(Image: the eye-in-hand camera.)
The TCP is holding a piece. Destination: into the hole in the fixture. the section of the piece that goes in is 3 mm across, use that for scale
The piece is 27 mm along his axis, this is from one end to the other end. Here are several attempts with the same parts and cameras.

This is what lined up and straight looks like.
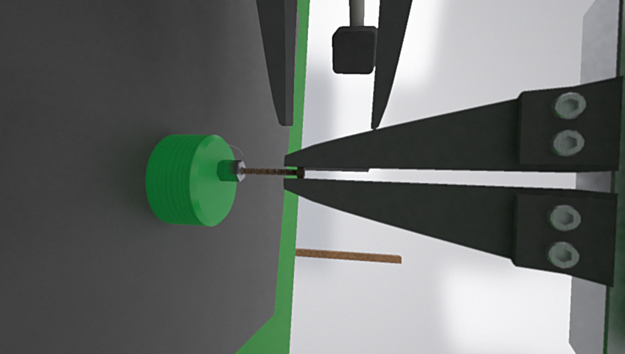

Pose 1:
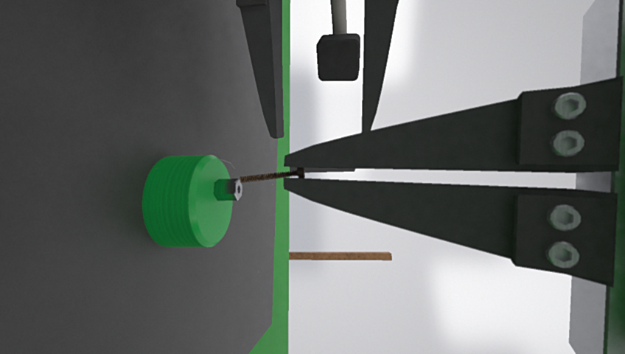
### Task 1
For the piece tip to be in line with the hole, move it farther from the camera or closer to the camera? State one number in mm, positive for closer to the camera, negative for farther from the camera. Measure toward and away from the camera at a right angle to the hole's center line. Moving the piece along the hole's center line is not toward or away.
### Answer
-3.1
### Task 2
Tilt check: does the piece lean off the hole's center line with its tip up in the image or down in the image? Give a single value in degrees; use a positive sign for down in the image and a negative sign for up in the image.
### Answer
+6
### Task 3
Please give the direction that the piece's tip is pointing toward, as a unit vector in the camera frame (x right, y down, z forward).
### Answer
[-0.99, 0.12, -0.01]

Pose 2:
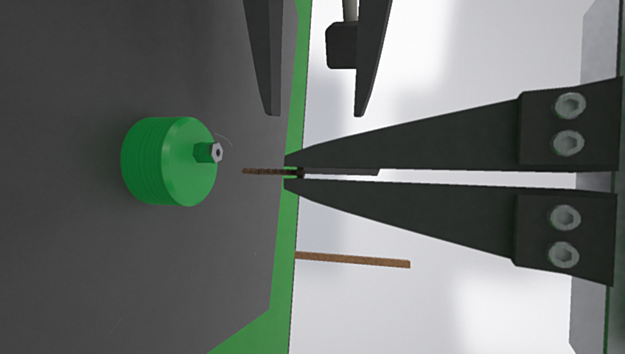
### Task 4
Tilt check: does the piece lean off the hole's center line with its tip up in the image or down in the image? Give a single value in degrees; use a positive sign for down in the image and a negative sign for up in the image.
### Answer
0
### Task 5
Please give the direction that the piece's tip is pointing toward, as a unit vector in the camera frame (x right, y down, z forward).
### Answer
[-0.99, -0.03, 0.17]

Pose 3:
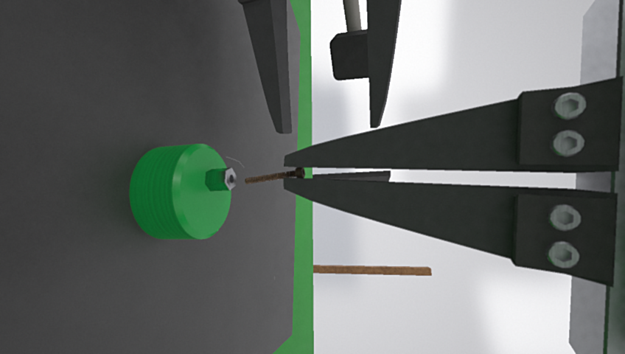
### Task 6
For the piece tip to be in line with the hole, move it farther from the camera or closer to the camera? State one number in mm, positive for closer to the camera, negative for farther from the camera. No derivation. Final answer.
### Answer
+8.9
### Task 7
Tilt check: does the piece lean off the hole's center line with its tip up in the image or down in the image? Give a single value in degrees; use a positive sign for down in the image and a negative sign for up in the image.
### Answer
+5
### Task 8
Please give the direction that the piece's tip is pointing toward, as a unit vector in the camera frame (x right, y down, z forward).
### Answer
[-0.95, 0.14, 0.28]

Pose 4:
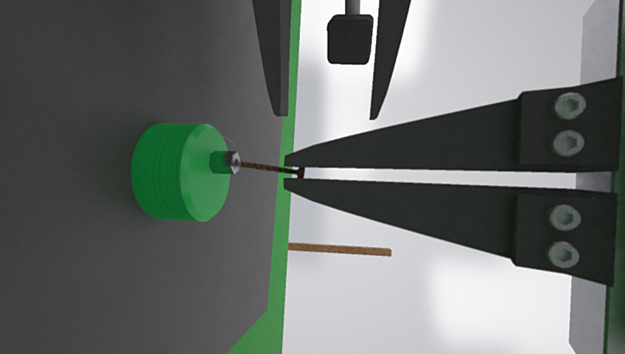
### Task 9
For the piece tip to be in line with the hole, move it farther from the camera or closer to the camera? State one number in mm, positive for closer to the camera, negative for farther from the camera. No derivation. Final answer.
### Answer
+3.3
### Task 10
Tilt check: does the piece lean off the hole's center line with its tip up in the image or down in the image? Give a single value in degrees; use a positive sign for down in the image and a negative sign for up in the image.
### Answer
-7
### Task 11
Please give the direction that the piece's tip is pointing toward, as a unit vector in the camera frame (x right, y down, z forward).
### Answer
[-0.99, -0.14, -0.04]

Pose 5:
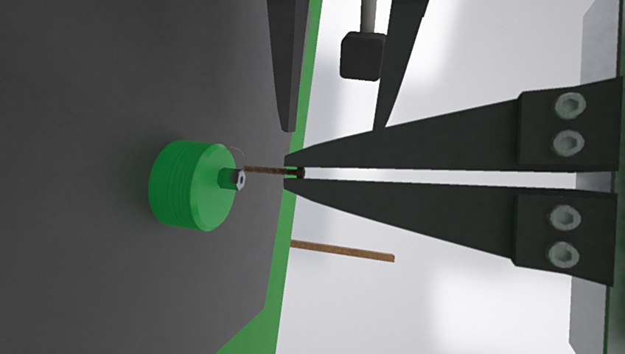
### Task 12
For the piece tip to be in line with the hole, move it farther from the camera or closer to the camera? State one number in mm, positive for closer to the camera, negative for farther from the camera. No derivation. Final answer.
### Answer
-2.7
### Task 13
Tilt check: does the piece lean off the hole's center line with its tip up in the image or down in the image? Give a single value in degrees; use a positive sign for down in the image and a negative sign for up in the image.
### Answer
+2
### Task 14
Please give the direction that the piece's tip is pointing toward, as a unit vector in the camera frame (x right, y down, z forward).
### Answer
[-0.98, -0.08, 0.20]

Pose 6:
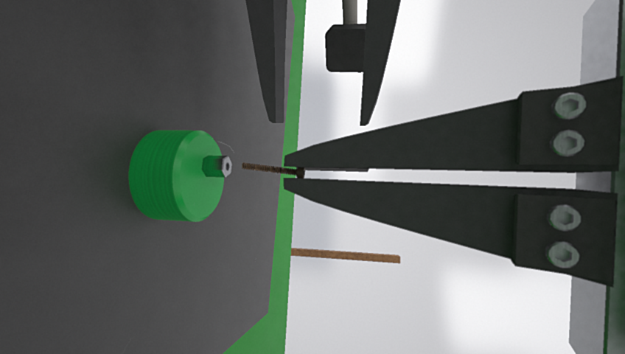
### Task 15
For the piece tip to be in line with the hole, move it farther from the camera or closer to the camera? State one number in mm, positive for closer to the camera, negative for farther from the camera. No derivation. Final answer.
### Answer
+0.8
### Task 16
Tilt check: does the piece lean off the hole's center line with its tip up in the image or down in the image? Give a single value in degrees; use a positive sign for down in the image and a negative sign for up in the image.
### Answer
-5
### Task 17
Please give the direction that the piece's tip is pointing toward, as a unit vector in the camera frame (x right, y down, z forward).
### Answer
[-0.98, -0.12, 0.13]

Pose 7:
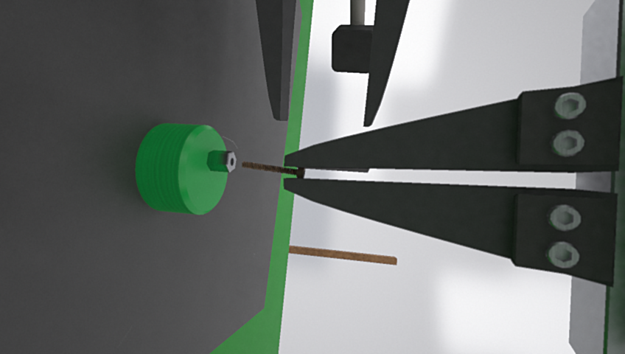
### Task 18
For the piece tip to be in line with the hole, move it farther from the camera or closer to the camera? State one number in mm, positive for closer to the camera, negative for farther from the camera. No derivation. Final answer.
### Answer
-1.3
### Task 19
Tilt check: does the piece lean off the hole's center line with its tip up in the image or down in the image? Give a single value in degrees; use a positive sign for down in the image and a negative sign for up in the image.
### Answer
-4
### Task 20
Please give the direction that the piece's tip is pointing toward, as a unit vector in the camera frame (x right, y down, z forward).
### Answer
[-0.98, -0.14, 0.13]
